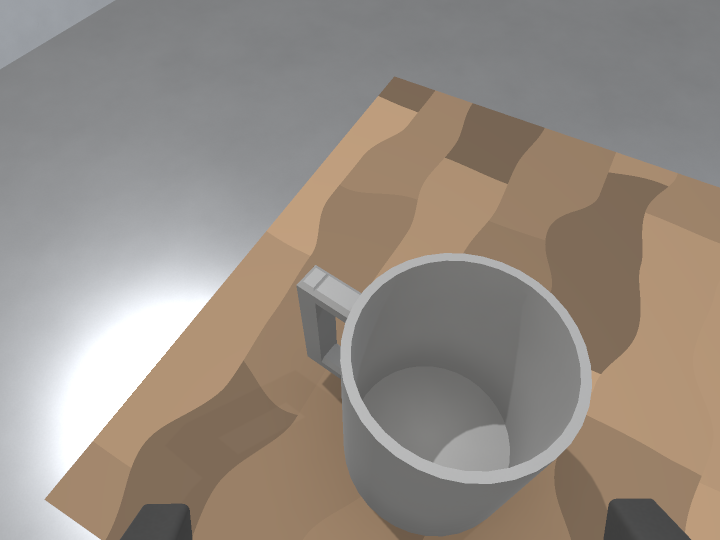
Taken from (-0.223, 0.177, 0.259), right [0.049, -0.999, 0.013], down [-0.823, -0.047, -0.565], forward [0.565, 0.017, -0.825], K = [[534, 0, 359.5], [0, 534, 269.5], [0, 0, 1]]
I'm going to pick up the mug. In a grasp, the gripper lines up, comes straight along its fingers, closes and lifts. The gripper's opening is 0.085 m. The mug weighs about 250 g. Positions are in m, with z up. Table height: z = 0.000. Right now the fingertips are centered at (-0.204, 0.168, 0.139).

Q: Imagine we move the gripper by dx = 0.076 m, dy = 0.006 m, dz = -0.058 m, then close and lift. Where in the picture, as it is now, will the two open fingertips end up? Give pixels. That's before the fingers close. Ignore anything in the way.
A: (259, 328) and (485, 327)

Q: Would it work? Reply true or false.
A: true
